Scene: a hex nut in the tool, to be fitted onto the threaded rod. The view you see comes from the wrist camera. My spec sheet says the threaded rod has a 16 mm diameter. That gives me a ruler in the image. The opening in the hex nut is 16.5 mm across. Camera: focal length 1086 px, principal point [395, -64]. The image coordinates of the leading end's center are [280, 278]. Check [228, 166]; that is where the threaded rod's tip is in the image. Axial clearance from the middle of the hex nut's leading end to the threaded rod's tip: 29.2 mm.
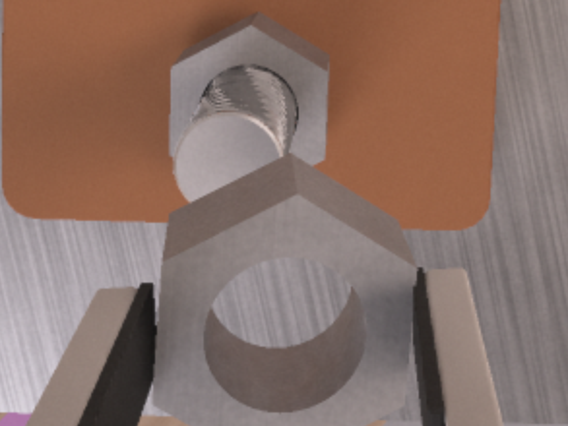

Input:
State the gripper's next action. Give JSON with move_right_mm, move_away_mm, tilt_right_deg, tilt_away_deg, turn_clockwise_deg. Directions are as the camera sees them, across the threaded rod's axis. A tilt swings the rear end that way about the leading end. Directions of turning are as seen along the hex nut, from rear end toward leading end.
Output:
{"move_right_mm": -9.9, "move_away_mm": -1.1, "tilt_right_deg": -6, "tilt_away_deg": 1, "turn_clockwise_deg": 0}
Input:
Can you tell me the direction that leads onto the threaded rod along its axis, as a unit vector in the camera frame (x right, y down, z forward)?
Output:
[-0.03, -0.10, 0.99]
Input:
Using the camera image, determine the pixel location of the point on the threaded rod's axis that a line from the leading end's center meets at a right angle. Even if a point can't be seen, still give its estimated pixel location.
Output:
[197, 248]
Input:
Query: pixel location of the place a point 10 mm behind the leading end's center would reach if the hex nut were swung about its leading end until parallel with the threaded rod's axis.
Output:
[273, 318]
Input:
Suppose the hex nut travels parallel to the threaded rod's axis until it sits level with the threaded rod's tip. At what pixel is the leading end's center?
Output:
[295, 191]
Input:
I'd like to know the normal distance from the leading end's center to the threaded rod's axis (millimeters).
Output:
9.9 mm
